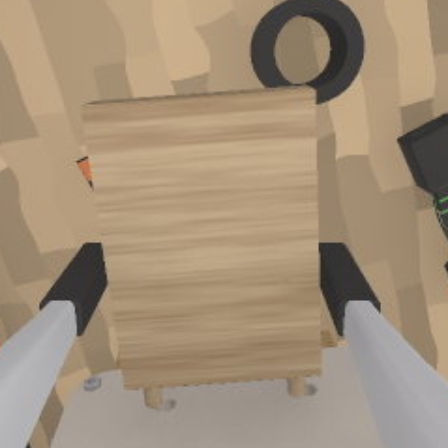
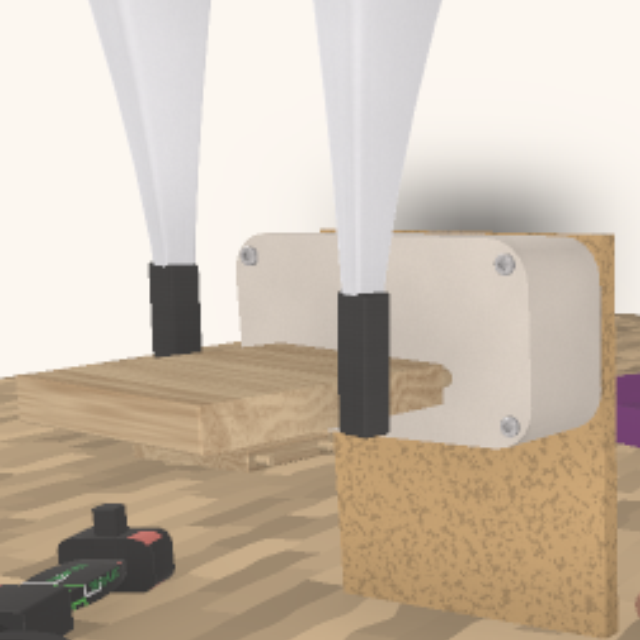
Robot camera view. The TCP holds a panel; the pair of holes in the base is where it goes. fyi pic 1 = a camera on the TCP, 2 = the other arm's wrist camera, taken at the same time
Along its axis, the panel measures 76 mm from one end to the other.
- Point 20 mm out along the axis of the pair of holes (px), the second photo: (314,380)
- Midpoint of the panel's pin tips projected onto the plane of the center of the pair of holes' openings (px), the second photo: (384,368)
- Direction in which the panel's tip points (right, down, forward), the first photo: [0.07, 0.96, 0.27]
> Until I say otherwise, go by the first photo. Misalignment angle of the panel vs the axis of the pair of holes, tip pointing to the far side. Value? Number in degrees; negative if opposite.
0
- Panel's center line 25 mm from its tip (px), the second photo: (306,381)
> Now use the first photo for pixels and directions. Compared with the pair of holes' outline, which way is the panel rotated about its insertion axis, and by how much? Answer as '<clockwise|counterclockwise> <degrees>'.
clockwise 3
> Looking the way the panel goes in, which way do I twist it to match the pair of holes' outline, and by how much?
Counterclockwise, 3°
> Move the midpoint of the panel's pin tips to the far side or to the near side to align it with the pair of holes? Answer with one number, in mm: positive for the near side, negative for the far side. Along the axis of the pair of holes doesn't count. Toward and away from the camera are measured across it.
-0.7
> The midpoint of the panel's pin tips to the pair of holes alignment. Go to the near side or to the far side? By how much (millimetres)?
0.7 mm to the far side
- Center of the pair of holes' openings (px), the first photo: (236,396)
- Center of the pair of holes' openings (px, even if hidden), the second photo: (374,370)
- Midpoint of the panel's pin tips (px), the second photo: (383,368)
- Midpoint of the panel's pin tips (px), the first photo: (225,398)
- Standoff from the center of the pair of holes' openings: 0.2 mm
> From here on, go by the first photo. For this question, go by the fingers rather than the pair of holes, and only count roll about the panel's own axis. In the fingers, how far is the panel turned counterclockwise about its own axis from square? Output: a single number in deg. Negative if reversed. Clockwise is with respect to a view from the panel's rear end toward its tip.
1
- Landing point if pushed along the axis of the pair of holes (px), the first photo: (225,399)
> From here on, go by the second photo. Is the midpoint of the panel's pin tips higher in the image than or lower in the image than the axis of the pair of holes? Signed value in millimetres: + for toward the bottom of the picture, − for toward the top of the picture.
-0.1
